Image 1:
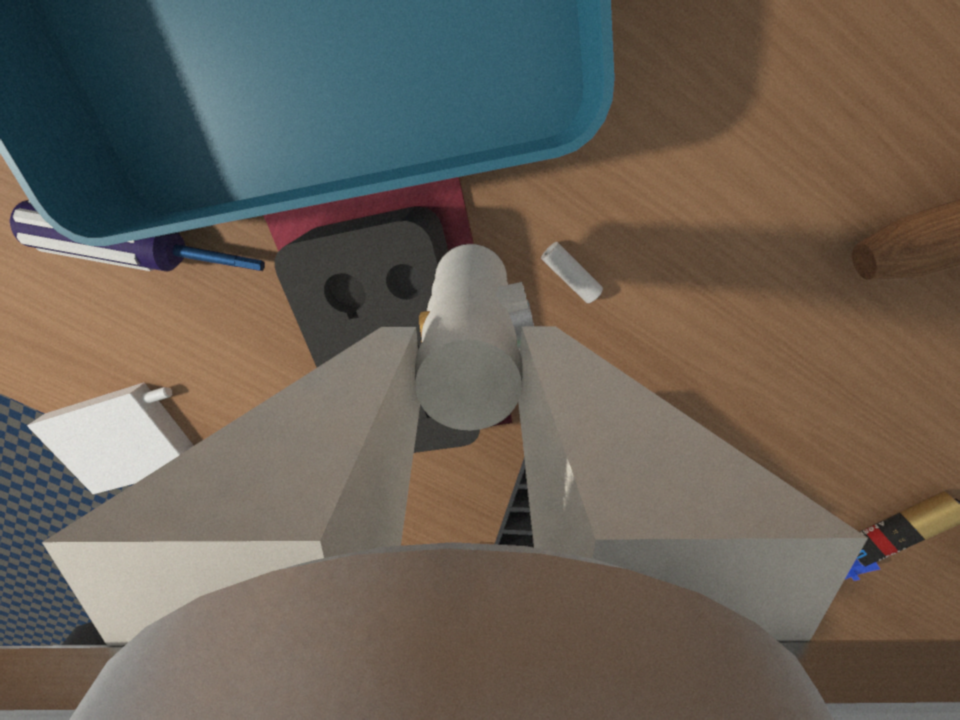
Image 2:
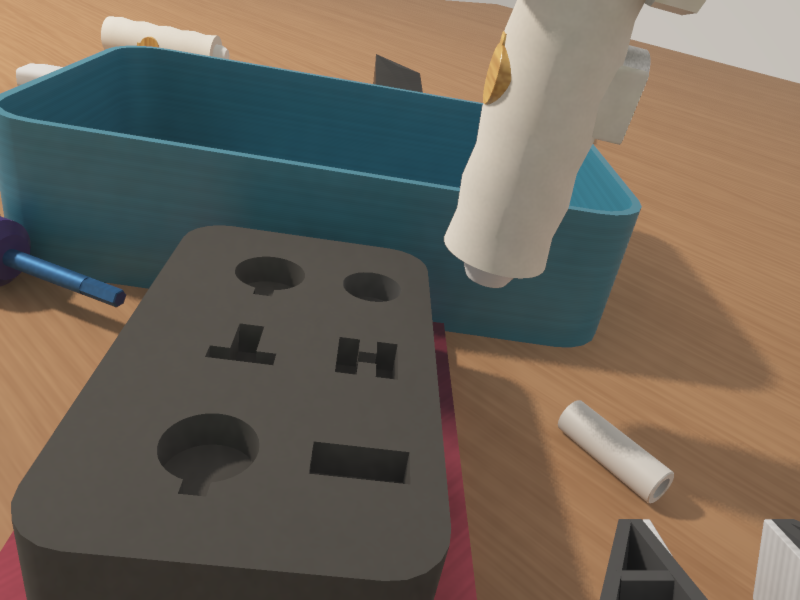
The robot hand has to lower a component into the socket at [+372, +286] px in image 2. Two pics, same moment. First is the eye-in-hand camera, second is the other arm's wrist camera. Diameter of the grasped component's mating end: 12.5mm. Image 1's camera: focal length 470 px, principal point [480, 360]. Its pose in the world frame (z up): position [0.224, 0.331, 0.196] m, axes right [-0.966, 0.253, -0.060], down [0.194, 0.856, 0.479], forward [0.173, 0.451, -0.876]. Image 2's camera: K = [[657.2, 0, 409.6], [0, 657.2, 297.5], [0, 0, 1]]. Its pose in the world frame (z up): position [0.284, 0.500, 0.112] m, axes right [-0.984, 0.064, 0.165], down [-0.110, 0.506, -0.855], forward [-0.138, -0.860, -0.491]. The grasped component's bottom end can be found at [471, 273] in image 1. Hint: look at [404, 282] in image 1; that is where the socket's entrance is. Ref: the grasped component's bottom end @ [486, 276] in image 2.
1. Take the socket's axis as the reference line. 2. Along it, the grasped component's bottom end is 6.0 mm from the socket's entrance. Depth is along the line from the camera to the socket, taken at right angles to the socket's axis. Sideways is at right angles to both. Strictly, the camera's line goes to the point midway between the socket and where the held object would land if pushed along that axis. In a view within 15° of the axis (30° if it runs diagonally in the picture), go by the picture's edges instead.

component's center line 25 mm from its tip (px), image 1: [470, 301]
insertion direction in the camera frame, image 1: [0.06, -0.48, 0.88]
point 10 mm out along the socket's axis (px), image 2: [378, 245]
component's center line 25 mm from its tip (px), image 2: [522, 170]
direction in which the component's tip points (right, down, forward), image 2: [-0.23, 0.84, 0.49]
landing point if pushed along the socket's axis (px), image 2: [480, 300]
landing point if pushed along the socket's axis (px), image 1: [472, 267]

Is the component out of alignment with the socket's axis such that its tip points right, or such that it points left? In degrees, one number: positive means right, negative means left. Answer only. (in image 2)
-4

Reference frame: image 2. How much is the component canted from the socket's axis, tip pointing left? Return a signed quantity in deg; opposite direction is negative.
4

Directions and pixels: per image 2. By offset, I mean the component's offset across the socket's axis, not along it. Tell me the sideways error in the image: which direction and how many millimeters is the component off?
Right, 24.0 mm

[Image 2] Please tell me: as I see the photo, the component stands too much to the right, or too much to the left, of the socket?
Too much to the right

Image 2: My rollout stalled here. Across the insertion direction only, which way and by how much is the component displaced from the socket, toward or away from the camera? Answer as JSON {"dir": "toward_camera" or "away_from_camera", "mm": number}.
{"dir": "away_from_camera", "mm": 3.9}

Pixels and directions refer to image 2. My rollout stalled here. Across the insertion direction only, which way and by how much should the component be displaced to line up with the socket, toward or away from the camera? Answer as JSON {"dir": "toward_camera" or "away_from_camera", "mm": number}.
{"dir": "toward_camera", "mm": 3.9}
